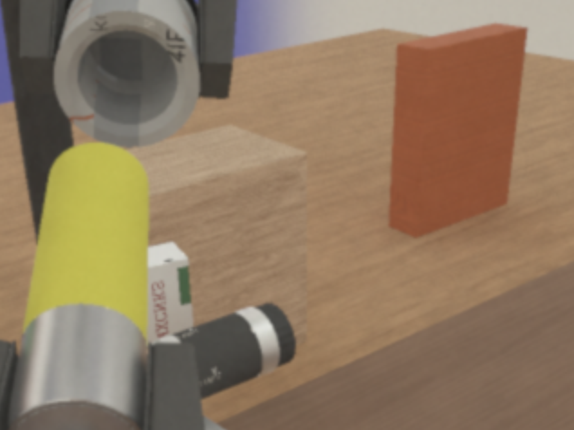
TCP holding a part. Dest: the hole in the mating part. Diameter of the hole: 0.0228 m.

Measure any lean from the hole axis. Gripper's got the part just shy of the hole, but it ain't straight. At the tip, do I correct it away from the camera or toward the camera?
Away
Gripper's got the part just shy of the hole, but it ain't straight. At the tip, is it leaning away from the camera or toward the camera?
Toward
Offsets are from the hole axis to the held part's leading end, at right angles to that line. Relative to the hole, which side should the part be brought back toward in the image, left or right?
Right
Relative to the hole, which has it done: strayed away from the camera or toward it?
away
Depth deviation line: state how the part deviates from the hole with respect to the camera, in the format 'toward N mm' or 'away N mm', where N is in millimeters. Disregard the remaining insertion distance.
away 13 mm
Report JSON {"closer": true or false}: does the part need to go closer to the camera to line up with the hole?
{"closer": true}
